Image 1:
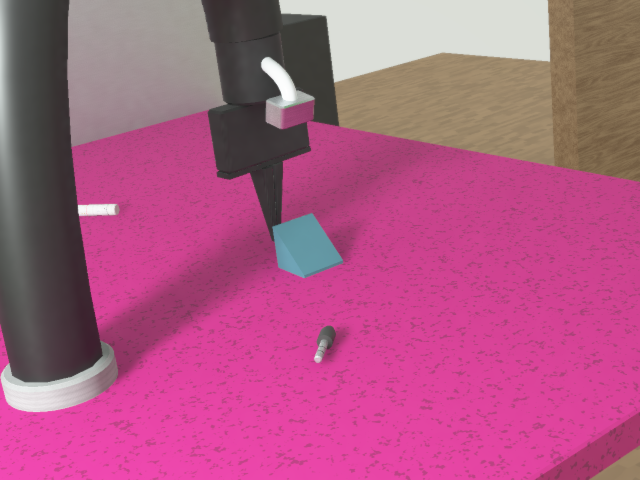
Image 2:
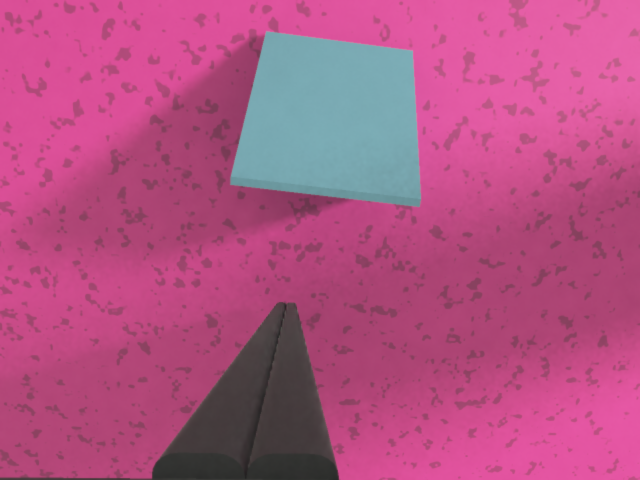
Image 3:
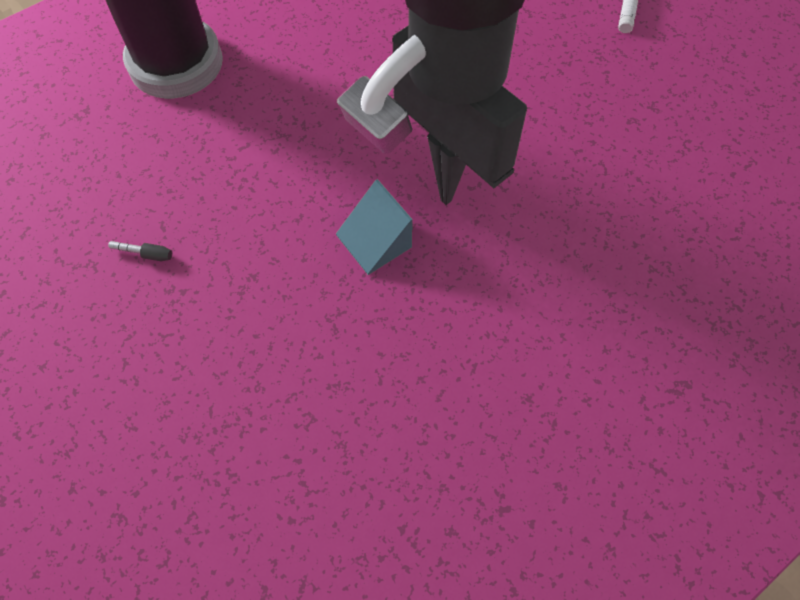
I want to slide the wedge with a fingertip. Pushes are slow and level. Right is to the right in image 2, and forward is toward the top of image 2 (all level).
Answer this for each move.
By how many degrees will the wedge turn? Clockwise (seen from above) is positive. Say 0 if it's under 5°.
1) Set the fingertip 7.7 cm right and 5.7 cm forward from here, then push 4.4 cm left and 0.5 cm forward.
0
